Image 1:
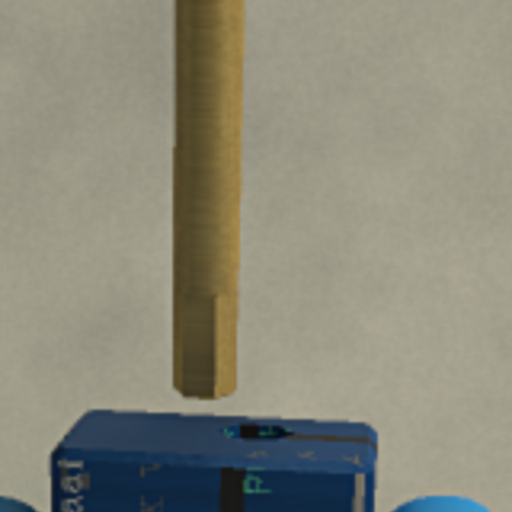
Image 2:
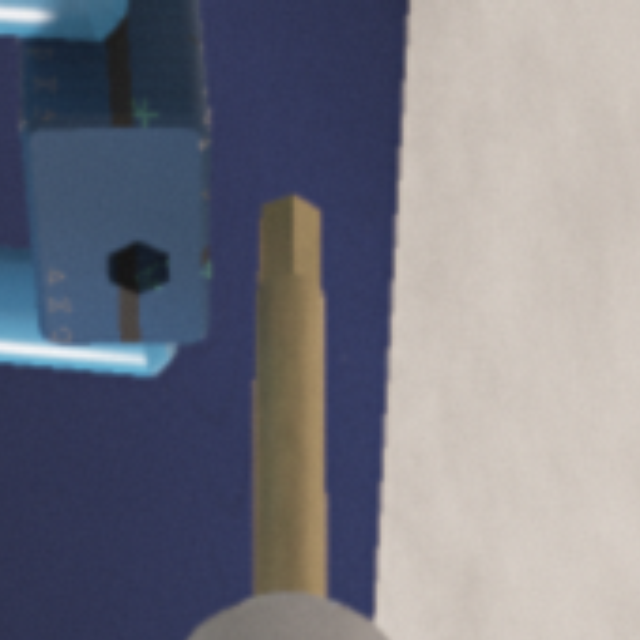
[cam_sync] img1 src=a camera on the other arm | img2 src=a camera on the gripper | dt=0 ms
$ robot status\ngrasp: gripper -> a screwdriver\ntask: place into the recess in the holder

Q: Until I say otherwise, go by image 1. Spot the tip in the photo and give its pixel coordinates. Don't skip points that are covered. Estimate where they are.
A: (203, 392)

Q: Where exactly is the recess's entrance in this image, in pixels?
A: (256, 432)

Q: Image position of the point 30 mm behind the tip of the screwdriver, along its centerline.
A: (209, 65)

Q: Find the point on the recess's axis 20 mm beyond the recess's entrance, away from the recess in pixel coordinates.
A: (264, 197)

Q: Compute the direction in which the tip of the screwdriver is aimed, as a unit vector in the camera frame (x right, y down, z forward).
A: [-0.02, 0.93, 0.36]

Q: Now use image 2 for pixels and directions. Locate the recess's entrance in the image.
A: (138, 268)

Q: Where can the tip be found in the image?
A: (289, 218)

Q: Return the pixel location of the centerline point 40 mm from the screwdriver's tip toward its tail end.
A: (289, 563)

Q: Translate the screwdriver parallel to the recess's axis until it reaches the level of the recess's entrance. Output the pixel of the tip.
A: (288, 215)

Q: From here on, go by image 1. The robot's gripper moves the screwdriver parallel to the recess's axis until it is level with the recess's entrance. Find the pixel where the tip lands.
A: (203, 396)

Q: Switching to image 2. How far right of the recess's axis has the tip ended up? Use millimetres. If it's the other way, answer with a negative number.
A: +15

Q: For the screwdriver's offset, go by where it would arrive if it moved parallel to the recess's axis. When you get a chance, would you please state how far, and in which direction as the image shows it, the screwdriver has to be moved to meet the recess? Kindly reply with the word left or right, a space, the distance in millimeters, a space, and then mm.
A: left 15 mm

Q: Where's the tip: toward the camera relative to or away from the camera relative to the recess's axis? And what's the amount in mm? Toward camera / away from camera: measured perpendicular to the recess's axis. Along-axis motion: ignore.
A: toward, 5 mm

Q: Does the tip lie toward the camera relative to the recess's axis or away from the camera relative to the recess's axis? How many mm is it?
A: toward, 5 mm

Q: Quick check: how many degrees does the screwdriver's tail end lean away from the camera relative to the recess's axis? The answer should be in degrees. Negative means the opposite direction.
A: 0

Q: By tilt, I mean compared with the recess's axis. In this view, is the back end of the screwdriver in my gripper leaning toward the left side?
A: Yes

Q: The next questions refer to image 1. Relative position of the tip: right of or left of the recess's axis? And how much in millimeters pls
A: left, 5 mm

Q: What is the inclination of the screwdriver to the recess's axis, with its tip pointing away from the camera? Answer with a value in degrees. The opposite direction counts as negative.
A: +4
